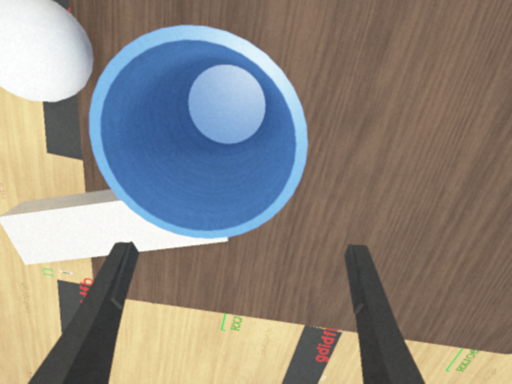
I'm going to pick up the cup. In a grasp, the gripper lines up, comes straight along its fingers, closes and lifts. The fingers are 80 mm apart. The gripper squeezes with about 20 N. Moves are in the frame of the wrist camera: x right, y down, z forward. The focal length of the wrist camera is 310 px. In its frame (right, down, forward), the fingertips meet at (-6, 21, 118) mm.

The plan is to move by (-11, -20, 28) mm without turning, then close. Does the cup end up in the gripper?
No

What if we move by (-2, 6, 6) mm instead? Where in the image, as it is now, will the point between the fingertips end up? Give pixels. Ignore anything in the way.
(235, 261)

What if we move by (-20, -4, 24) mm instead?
(199, 229)

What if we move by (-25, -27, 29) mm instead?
(190, 179)
